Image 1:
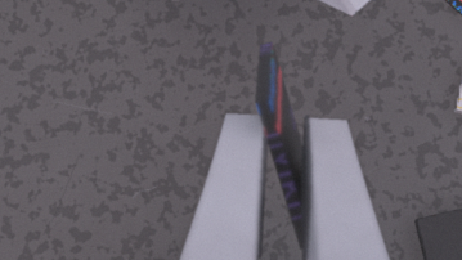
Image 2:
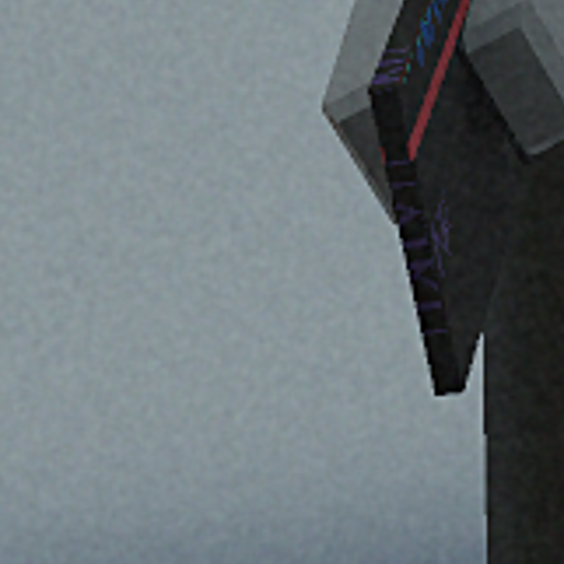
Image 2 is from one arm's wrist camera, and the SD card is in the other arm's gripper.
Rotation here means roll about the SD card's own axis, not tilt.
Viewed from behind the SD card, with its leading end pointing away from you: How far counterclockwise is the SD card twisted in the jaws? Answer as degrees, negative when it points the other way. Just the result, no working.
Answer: 19
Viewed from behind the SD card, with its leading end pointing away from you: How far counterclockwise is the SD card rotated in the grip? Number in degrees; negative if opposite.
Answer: 19
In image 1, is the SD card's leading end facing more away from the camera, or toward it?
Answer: away
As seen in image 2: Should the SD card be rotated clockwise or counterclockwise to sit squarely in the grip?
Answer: counterclockwise
